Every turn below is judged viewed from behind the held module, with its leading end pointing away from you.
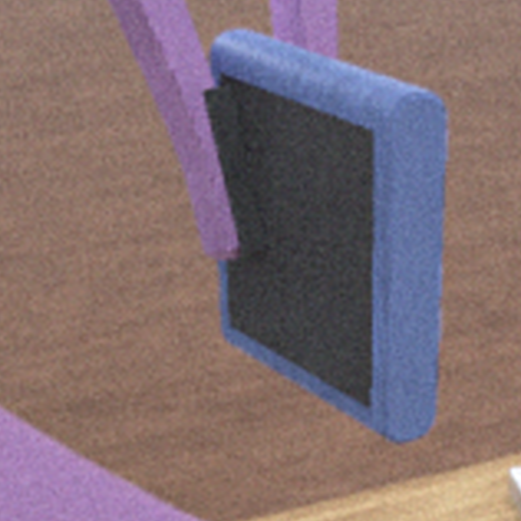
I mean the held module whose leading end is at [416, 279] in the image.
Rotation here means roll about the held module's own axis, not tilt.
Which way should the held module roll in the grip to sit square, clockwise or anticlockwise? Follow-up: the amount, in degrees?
clockwise, 4°
